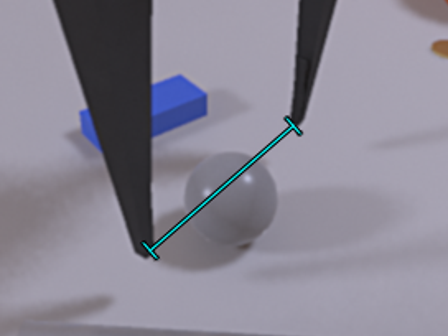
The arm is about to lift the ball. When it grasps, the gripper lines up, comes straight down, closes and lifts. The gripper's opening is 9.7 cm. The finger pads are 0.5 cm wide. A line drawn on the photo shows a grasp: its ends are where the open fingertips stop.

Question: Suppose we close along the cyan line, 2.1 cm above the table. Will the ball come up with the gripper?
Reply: Yes
